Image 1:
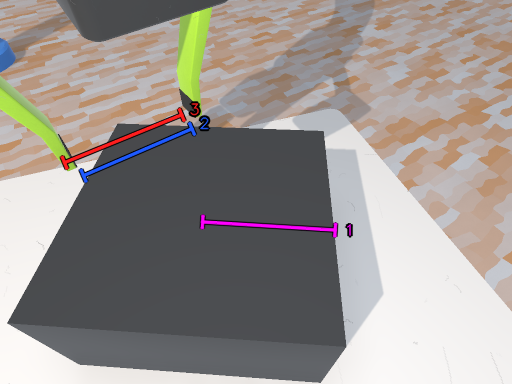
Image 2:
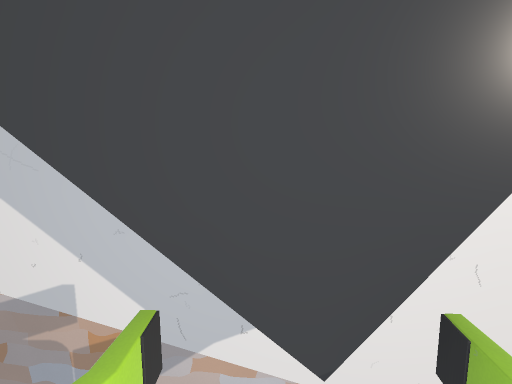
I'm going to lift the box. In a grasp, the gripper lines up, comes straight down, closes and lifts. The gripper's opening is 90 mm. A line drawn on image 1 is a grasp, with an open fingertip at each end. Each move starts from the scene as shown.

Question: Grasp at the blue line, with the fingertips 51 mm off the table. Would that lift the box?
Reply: No

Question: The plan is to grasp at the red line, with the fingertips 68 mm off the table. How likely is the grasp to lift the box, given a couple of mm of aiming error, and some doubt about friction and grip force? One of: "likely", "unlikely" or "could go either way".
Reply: unlikely
